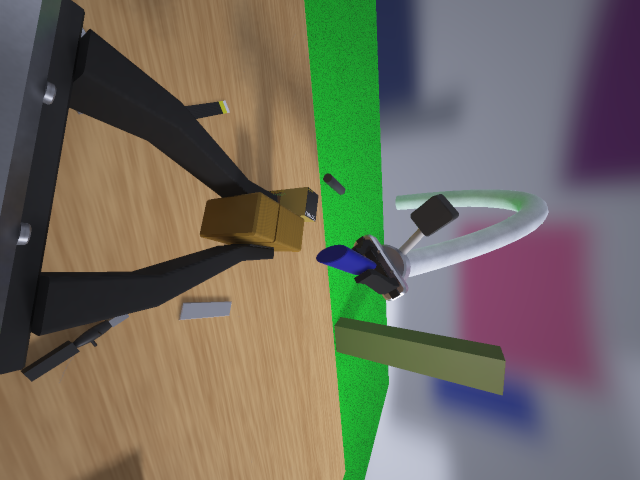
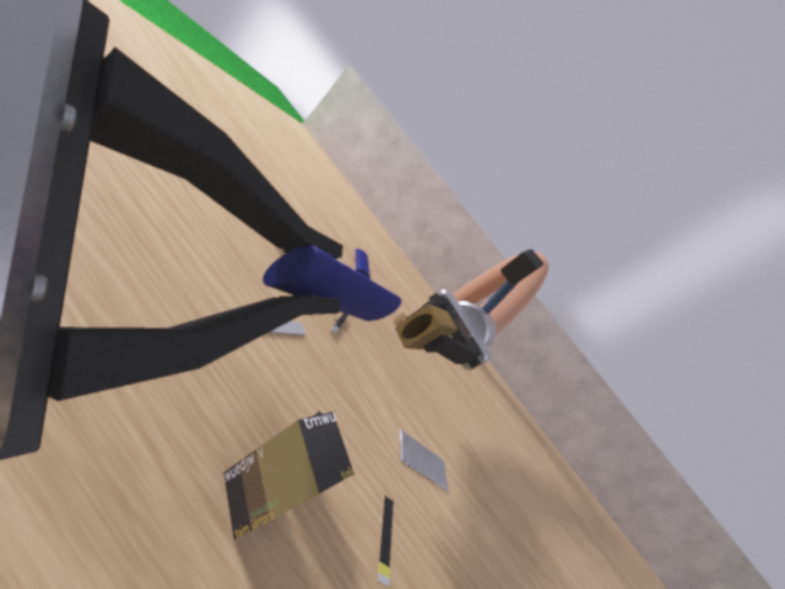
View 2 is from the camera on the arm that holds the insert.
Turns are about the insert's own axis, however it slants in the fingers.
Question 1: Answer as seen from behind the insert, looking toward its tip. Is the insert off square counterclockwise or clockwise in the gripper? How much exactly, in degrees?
counterclockwise, 18°
